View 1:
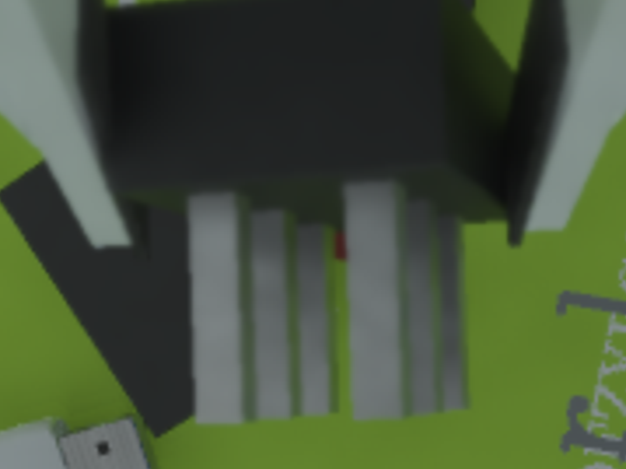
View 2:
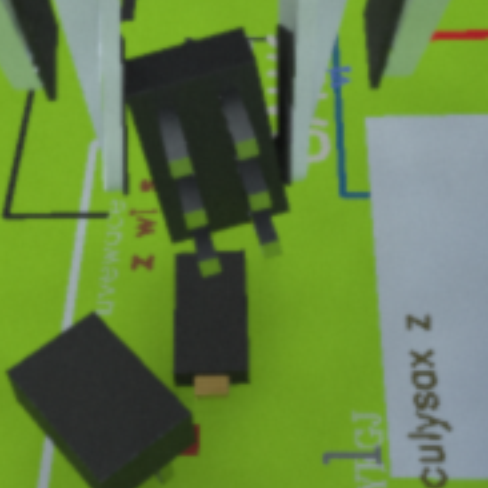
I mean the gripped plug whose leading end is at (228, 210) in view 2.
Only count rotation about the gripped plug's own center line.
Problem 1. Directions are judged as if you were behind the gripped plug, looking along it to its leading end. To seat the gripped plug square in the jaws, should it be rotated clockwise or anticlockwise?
Anticlockwise
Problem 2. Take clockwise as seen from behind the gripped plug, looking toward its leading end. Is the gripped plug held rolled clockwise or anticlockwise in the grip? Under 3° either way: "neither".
Clockwise
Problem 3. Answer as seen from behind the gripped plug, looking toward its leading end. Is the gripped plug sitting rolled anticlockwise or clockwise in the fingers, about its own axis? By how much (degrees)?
15° clockwise
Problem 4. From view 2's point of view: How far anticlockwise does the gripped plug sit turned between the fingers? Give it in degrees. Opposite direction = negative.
15
